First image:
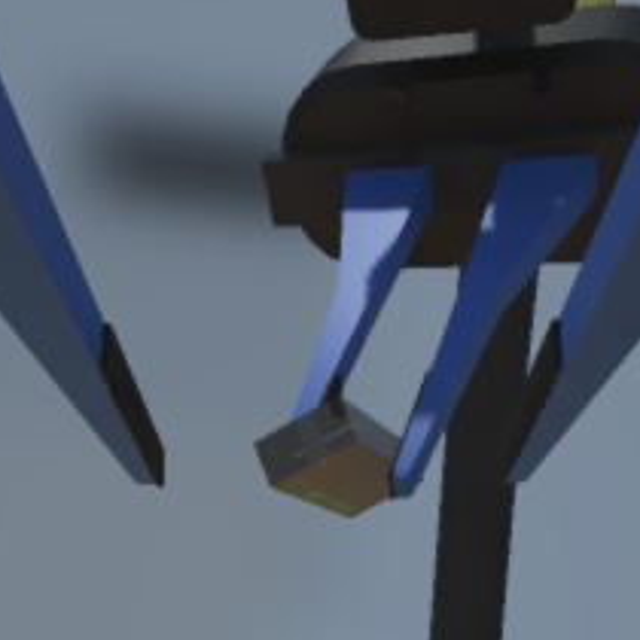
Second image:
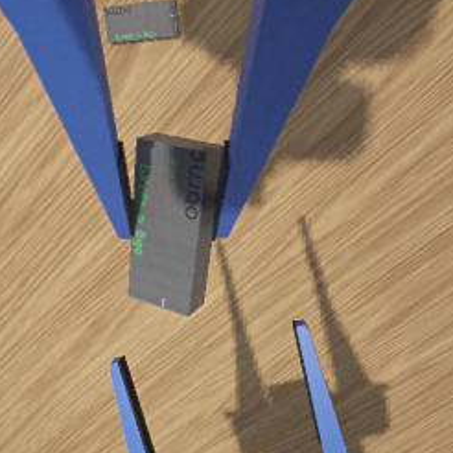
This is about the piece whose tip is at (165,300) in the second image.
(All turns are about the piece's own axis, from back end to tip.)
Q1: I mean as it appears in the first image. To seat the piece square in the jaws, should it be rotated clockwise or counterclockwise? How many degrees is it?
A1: Clockwise, 29°
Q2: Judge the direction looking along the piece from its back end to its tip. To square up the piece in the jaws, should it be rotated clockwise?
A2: No
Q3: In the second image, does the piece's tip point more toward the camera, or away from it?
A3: Away
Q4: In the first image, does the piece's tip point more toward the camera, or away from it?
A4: Toward
